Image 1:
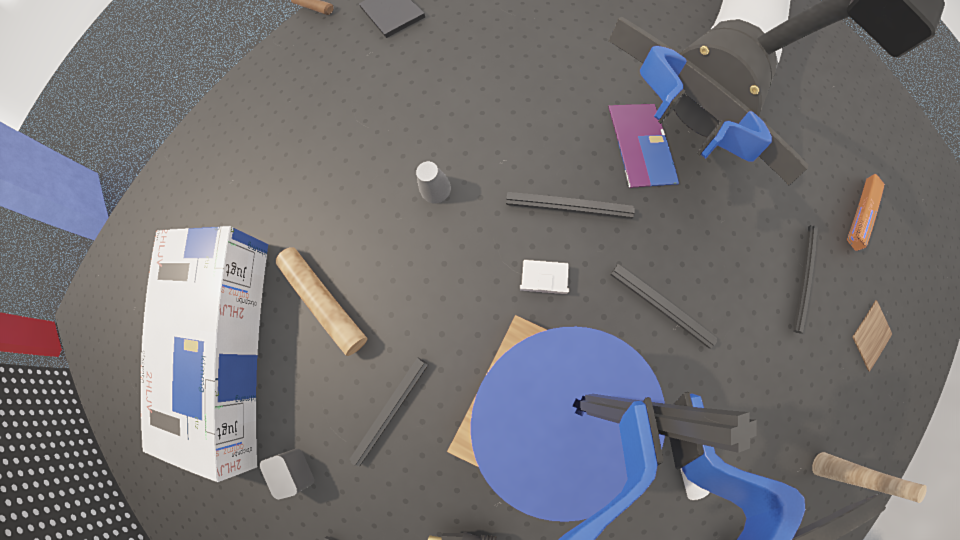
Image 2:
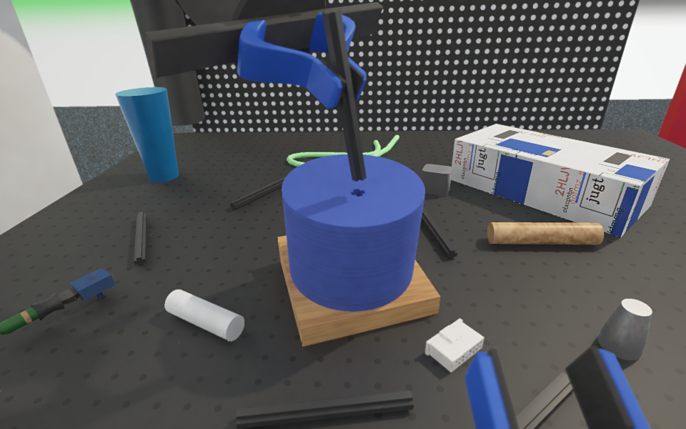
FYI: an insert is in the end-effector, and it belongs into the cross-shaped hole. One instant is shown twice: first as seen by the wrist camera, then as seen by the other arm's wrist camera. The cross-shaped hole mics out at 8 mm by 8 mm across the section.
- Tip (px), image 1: (589, 404)
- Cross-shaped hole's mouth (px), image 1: (582, 405)
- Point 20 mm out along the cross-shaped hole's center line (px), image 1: (594, 408)
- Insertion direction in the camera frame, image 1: [0.04, 0.29, 0.96]
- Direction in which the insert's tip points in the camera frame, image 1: [-0.13, 0.23, 0.96]
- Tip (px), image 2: (359, 177)
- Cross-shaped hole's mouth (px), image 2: (357, 192)
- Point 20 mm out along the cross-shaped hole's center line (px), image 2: (358, 160)
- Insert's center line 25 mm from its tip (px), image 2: (352, 136)
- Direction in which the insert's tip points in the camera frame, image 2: [0.16, 0.77, 0.61]
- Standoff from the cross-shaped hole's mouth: 10.4 mm
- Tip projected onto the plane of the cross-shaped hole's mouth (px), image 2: (358, 193)
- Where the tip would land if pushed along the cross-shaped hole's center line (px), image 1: (584, 403)

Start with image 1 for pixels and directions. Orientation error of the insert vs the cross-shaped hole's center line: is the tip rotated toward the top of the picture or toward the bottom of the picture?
Up

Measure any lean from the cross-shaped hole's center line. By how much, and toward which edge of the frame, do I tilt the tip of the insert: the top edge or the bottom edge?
3.8° toward the bottom edge

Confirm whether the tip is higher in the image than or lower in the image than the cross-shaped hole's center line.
Higher

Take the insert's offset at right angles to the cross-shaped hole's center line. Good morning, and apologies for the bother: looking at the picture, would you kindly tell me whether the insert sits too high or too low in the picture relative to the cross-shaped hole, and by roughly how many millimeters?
Too high, by 1.1 mm

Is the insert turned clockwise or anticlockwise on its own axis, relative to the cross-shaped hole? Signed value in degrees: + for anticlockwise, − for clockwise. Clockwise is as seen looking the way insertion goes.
+30.6

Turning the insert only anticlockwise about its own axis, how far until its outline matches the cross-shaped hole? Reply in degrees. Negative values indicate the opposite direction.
-30.6

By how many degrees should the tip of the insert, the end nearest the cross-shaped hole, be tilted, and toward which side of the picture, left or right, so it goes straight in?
9.8° to the right

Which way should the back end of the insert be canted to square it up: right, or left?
It should be canted left.

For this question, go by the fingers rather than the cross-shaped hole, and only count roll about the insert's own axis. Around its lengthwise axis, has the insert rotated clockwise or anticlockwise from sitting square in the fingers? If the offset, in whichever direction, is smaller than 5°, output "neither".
neither

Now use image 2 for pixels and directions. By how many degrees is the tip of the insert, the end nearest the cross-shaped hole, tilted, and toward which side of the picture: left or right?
9.6° to the right

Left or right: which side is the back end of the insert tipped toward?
Left
